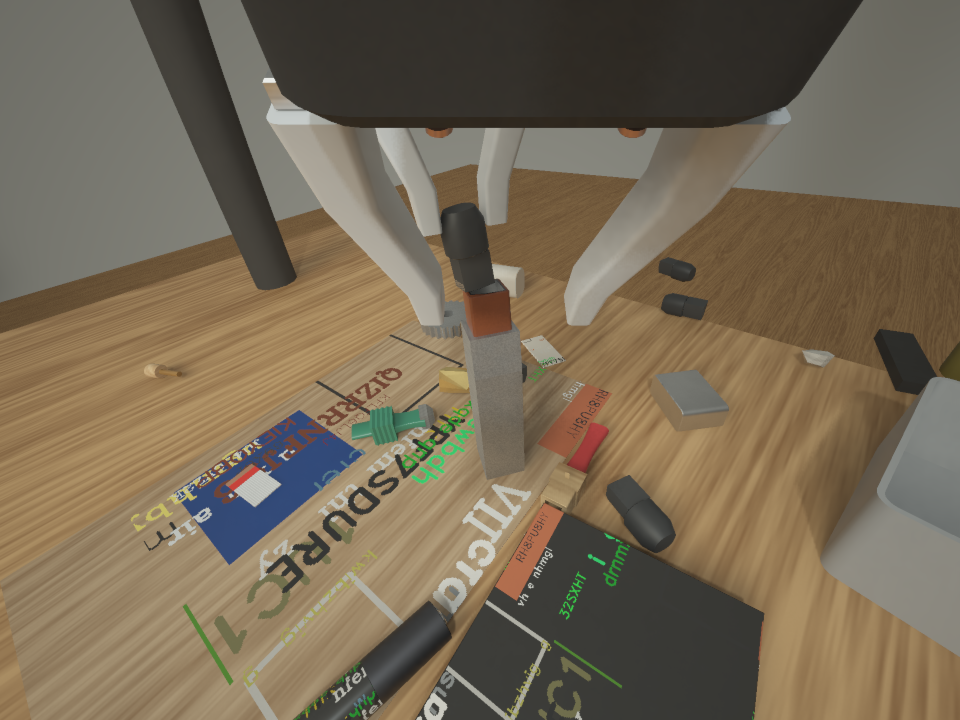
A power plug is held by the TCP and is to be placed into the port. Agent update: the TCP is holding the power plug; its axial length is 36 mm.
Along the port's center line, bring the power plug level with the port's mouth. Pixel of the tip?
(474, 286)

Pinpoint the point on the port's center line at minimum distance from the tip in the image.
(484, 285)

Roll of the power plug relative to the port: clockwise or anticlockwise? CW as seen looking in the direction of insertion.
anticlockwise

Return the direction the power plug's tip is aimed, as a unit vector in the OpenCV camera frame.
[0.18, 0.79, 0.58]

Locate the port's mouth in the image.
(484, 287)

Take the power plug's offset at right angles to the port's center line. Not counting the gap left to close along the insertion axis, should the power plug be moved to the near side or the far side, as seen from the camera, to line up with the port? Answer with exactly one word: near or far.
near

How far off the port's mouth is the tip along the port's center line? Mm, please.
1.2 mm

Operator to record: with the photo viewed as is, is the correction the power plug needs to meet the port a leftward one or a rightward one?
Rightward

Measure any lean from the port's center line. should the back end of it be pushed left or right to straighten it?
right

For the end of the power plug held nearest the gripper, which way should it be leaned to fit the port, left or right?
right

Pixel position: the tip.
(474, 283)

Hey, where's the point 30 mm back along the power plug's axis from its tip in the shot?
(461, 222)

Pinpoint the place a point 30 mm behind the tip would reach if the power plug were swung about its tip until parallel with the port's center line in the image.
(466, 219)

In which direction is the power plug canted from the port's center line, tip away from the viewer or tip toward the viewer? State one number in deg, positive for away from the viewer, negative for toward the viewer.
+5

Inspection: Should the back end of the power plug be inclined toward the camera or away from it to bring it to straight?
The back end should be inclined 5° away from the camera.
